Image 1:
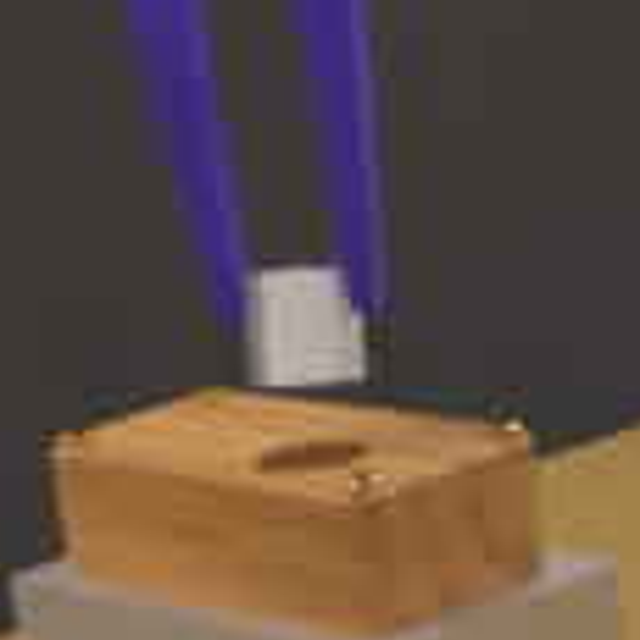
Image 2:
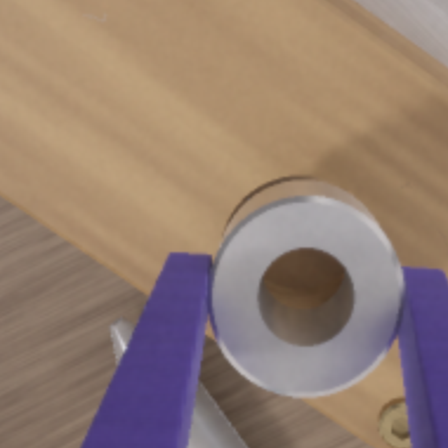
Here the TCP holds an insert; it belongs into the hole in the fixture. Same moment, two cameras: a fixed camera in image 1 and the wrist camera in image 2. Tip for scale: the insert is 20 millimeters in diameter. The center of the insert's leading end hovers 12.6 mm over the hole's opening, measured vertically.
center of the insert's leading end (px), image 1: (307, 382)
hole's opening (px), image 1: (311, 456)
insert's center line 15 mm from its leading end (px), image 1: (300, 296)
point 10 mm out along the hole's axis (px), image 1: (304, 401)
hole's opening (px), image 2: (300, 252)
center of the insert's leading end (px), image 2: (303, 266)
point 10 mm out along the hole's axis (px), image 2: (300, 281)
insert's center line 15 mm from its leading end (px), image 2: (305, 288)
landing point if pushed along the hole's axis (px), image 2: (302, 231)
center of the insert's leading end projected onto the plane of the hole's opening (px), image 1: (317, 451)
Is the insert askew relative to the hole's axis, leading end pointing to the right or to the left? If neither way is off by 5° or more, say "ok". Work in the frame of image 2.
ok
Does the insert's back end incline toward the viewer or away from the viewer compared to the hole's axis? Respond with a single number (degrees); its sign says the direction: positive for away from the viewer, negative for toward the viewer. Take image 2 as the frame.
-12
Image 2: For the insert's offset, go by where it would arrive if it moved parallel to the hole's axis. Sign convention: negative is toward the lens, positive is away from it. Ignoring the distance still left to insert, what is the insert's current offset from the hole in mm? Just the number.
-2.8
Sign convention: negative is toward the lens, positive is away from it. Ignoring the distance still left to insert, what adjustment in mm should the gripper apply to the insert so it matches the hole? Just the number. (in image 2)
2.8
